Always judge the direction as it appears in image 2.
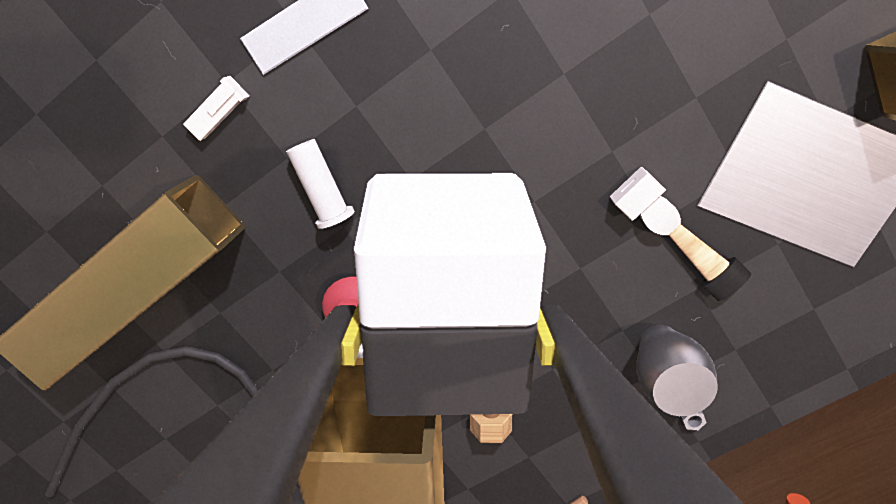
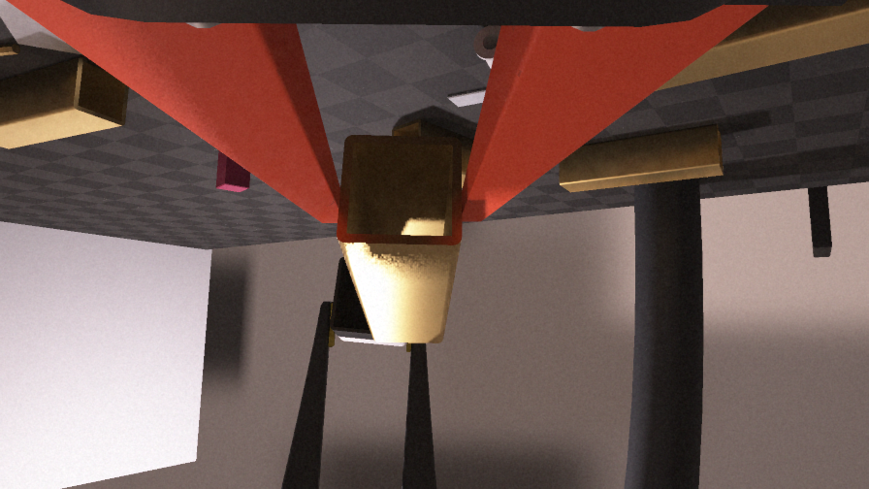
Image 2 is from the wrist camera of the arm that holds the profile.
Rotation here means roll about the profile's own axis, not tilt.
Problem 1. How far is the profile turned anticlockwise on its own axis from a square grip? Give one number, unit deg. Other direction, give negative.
-3

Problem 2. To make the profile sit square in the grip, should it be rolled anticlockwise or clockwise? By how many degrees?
3° anticlockwise
